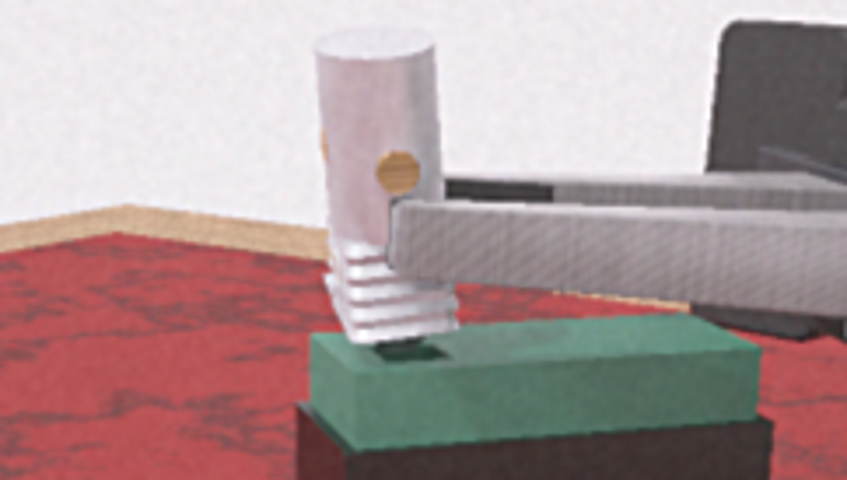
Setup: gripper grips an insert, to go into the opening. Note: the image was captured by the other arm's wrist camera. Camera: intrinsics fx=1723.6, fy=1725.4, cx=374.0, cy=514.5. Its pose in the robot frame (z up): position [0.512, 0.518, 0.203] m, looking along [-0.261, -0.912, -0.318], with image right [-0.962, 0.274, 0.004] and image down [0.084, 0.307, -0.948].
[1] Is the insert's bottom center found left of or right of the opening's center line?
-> Left

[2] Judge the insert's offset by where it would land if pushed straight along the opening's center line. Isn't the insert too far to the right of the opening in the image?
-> No

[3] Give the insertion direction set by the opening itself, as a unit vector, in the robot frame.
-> [0.00, 0.00, -1.00]

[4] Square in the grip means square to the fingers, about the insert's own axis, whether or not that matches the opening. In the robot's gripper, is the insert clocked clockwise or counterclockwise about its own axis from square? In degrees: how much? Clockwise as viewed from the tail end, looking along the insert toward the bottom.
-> Clockwise, 0.4°

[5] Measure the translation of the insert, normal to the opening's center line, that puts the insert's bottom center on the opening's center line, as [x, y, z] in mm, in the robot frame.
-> [-2.1, 1.6, 0.0]

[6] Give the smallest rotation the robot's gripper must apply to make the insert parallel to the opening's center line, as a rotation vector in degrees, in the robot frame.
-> [5, -6, 0]

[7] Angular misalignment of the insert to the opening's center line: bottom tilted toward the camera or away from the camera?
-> Away

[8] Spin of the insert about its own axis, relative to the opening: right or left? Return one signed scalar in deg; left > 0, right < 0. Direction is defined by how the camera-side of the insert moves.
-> 6.8

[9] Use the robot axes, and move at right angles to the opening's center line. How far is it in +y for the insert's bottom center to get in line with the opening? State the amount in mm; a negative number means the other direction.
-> 1.6

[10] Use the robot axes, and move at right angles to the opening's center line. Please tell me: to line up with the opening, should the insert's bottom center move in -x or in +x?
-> -x

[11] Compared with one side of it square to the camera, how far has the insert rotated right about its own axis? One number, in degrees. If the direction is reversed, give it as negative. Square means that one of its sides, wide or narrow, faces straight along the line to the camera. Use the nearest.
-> 8.6

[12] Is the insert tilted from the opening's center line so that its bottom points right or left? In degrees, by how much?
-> Right, 4.5°

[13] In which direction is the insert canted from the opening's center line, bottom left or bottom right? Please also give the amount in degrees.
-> Right, 4.5°

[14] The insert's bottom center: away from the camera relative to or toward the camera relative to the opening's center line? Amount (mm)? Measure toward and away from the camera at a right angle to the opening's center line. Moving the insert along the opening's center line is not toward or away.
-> Hard to tell from this view: somewhere between 6.0 mm toward and 6.0 mm away. A closer look or another angle would help.
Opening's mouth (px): (411, 352)
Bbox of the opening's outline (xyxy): [370, 343, 453, 362]
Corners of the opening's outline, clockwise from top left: (370, 347), (432, 343), (453, 358), (388, 362)
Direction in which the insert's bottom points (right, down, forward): [0.08, 0.90, 0.43]

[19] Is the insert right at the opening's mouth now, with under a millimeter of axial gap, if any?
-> Yes
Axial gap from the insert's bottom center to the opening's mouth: 0.6 mm
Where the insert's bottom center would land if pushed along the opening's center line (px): (396, 351)
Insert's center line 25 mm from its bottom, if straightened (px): (397, 199)
